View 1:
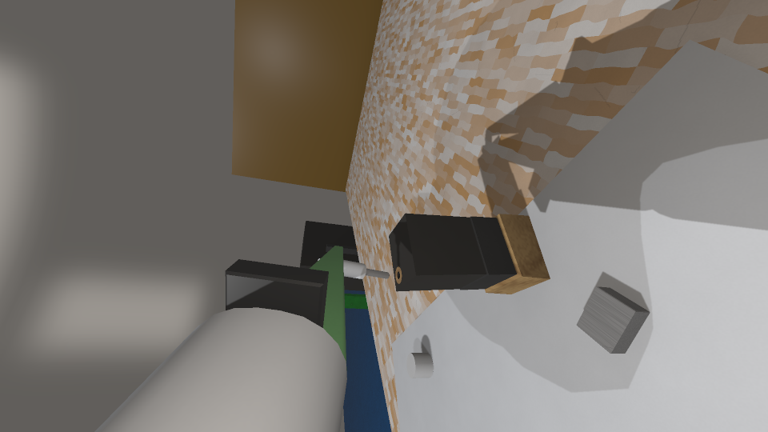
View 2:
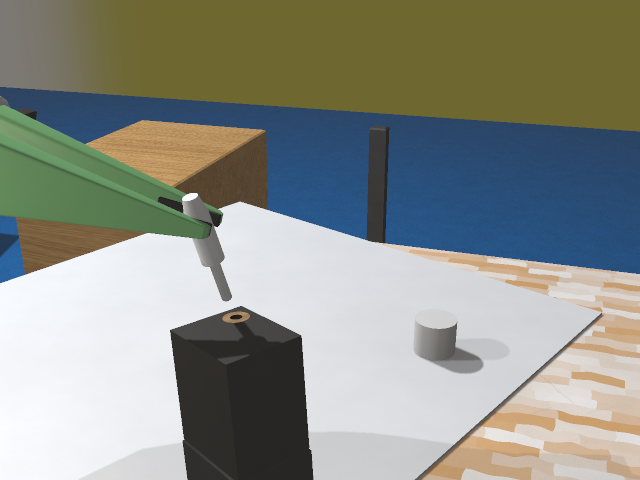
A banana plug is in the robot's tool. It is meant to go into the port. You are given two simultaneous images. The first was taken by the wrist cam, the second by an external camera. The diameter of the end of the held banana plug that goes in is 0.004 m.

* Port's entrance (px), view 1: (398, 275)
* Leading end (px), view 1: (388, 275)
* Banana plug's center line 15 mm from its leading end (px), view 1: (366, 272)
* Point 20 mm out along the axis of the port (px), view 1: (367, 275)
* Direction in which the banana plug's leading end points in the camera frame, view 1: [0.83, 0.25, 0.50]
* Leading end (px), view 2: (227, 299)
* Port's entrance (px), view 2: (236, 317)
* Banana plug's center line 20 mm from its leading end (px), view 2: (211, 255)
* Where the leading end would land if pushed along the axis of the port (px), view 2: (229, 318)
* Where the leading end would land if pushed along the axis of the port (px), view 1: (400, 275)
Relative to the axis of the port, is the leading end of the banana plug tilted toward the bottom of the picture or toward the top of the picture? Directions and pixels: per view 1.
Down
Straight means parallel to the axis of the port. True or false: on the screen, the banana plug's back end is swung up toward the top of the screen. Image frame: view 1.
True
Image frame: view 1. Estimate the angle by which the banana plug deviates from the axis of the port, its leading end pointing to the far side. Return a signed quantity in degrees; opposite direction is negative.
14
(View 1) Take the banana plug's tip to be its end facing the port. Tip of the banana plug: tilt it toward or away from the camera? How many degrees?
Toward, 14°
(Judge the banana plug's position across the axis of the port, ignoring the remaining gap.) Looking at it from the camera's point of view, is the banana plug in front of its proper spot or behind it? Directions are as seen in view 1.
front
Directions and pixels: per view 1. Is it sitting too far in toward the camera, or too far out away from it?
Too far in toward the camera
